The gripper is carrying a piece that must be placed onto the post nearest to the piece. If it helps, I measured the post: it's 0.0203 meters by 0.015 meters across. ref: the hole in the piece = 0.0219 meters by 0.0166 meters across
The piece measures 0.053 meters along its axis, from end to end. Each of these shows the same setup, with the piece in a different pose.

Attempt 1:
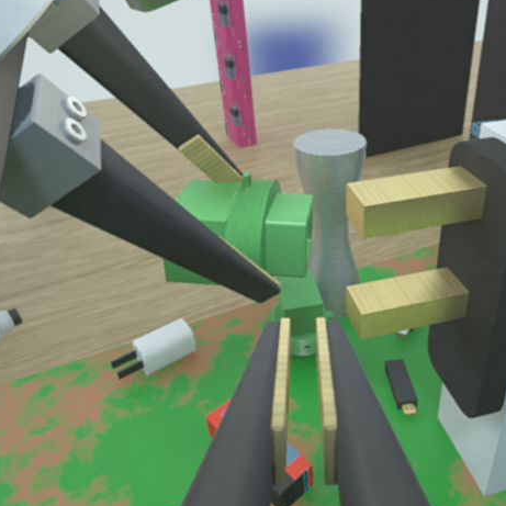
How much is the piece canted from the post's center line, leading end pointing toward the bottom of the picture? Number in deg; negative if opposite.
13
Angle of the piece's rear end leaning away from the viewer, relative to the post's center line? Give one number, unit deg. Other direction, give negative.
17
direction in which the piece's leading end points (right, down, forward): [0.99, 0.05, -0.10]

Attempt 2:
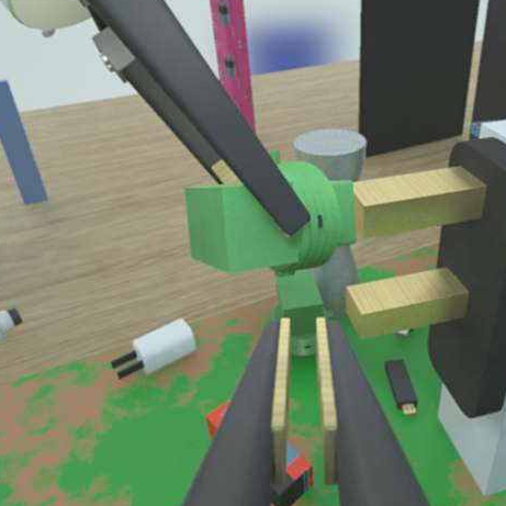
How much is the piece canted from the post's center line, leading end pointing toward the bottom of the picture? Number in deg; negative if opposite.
2
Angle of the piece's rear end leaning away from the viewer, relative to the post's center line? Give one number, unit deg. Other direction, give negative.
-18
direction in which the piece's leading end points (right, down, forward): [0.87, -0.12, 0.48]

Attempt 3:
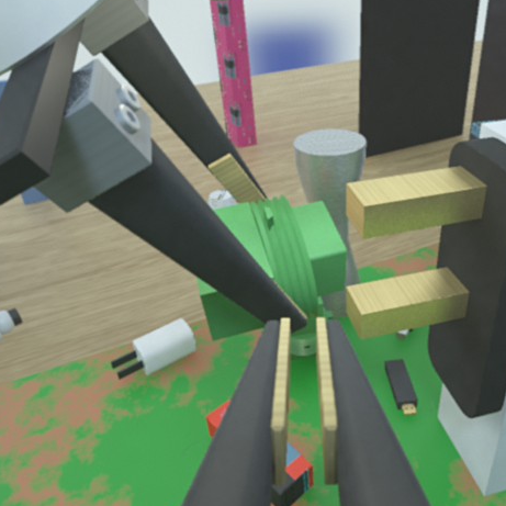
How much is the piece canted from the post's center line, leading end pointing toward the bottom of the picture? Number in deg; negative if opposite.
-3
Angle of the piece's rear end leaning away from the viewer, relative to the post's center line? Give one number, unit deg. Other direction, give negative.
0
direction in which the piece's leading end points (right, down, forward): [0.96, -0.22, 0.18]

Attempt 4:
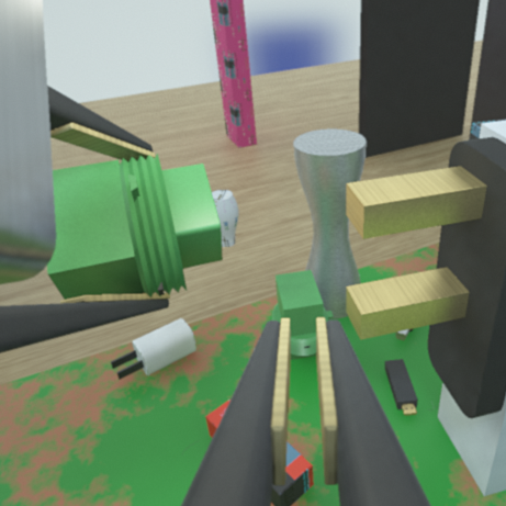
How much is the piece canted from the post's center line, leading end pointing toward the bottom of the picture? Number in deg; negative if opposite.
-2
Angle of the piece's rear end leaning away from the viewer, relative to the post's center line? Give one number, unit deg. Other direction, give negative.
-4
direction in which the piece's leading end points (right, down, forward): [0.94, -0.20, 0.26]

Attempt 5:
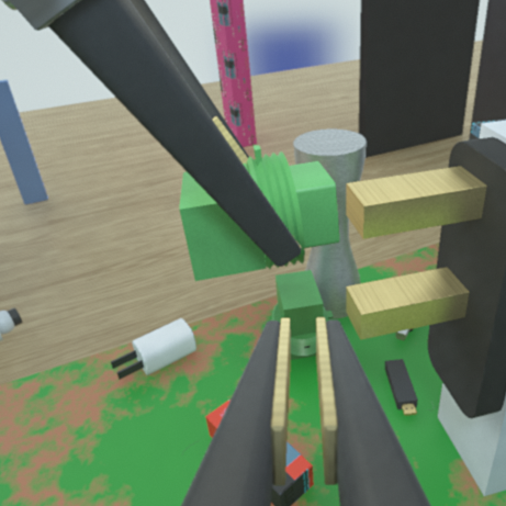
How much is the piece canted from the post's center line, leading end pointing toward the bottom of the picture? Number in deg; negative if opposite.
0
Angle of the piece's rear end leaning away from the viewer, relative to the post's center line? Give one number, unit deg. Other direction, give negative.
4
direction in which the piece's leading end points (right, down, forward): [0.98, -0.17, 0.12]

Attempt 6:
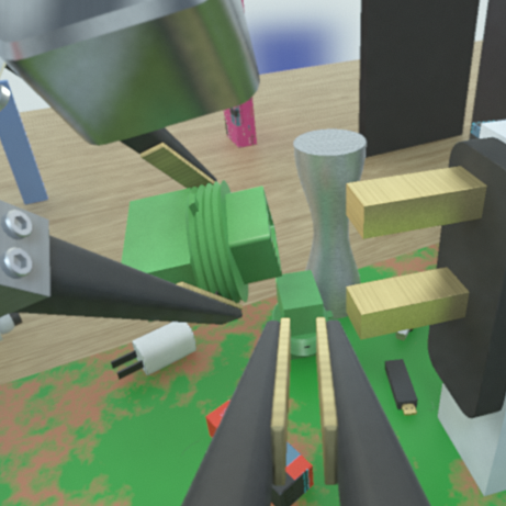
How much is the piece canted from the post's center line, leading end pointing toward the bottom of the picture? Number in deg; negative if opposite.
-3
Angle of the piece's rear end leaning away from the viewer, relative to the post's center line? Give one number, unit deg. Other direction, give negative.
11
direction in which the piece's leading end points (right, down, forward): [0.98, -0.22, -0.01]

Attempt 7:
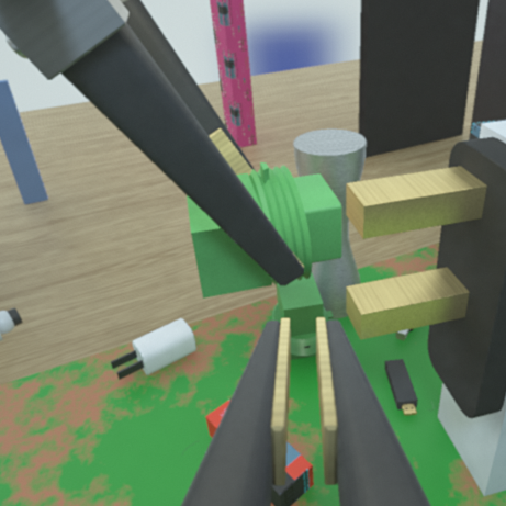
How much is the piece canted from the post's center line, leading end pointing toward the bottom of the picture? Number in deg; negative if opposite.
0
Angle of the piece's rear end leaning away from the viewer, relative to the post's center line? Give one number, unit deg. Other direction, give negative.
0
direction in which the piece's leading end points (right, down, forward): [0.97, -0.16, 0.19]

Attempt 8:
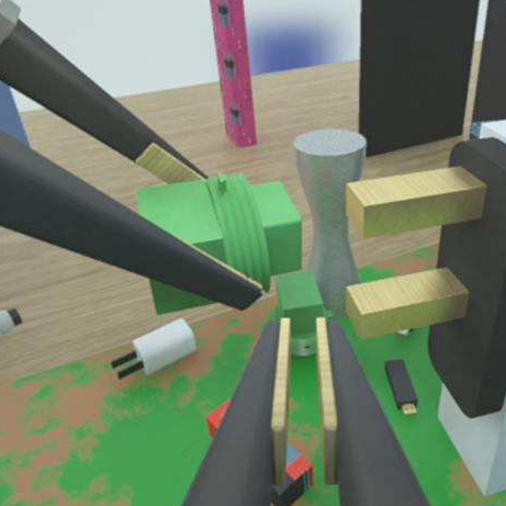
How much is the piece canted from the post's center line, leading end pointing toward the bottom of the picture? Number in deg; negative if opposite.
0
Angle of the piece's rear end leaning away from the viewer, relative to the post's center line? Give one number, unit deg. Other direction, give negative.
-4
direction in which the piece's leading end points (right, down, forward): [0.95, -0.17, 0.25]
